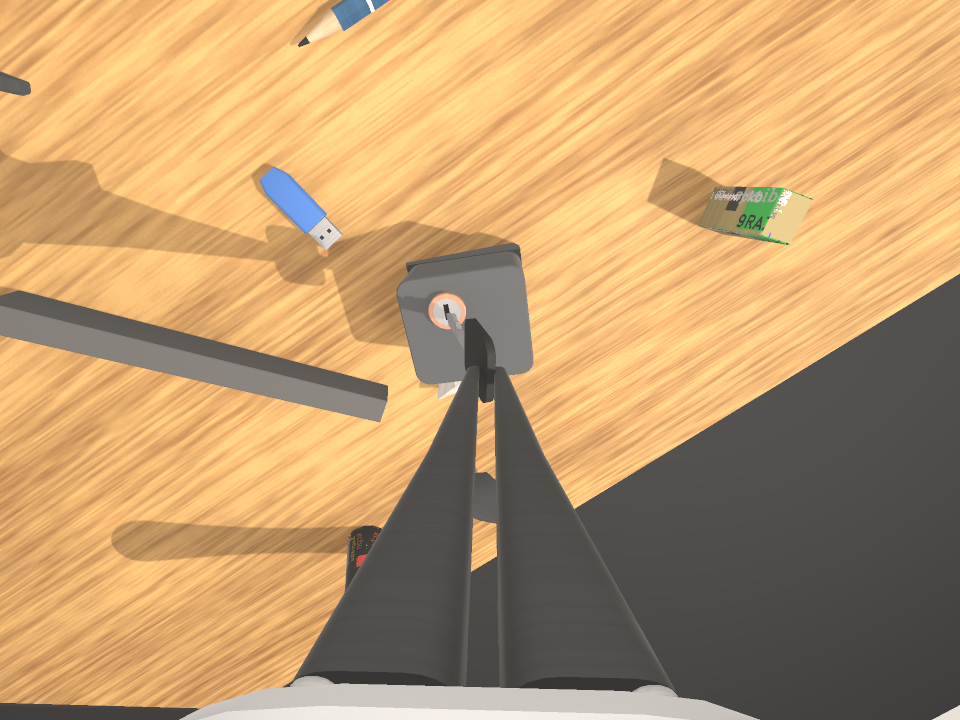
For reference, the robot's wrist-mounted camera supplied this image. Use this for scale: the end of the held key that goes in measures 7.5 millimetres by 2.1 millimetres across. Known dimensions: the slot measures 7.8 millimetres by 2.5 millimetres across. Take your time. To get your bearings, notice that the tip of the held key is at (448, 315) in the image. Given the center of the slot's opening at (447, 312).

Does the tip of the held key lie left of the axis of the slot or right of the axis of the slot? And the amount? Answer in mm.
right, 1.3 mm

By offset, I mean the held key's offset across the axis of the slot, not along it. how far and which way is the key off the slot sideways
1.3 mm right

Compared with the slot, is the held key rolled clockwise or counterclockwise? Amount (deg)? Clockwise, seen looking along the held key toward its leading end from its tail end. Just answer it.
clockwise, 9.1 degrees

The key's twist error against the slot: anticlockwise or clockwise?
The twist error is clockwise.

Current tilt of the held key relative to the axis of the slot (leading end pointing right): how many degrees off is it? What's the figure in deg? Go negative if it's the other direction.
-22.2

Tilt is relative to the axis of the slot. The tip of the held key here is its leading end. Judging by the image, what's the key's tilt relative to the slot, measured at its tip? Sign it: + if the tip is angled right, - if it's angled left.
-22.2°

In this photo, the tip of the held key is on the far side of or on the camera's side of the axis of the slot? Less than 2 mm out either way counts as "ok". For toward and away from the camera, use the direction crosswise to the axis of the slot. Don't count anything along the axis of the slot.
ok
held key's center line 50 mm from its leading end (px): (484, 368)
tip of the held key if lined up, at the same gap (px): (446, 313)
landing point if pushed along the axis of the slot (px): (449, 313)
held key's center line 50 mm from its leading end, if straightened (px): (434, 360)
